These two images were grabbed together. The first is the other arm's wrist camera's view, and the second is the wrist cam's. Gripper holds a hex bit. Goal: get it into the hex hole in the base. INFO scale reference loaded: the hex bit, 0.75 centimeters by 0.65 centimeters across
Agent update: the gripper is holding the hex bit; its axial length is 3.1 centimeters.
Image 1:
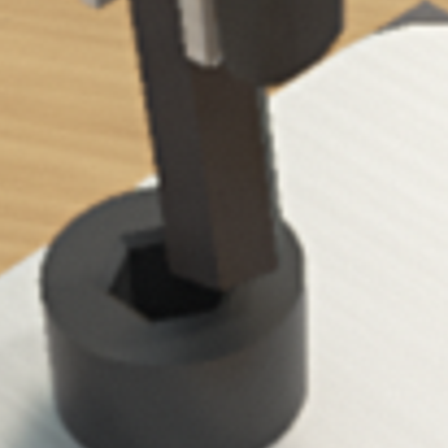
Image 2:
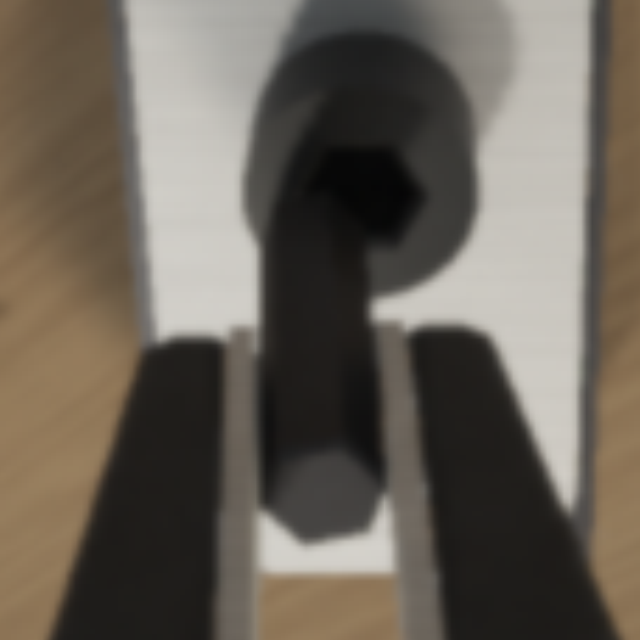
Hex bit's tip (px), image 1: (228, 255)
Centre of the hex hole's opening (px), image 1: (171, 271)
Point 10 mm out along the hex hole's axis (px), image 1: (161, 149)
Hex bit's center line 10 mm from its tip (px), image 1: (210, 126)
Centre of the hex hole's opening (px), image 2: (359, 197)
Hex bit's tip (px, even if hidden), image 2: (310, 235)
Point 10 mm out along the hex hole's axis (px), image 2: (355, 267)
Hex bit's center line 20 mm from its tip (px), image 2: (318, 387)
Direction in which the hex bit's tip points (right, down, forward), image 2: [-0.02, -0.46, 0.89]
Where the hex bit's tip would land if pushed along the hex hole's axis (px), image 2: (312, 219)
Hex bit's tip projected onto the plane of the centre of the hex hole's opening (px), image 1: (229, 282)

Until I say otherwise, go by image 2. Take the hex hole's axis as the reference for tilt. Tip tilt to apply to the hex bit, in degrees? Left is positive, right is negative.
-4.1°

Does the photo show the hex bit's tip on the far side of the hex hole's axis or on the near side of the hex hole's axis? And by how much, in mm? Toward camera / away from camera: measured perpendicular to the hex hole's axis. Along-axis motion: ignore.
2.1 mm to the far side

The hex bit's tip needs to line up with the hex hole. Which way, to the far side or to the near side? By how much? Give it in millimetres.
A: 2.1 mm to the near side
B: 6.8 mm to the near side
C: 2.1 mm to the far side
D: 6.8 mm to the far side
A

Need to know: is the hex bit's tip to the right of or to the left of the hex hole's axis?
Left

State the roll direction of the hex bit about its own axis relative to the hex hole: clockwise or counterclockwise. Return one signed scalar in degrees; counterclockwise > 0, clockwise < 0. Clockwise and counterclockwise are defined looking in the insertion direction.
10.8

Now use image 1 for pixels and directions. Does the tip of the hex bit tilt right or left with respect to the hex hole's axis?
Right
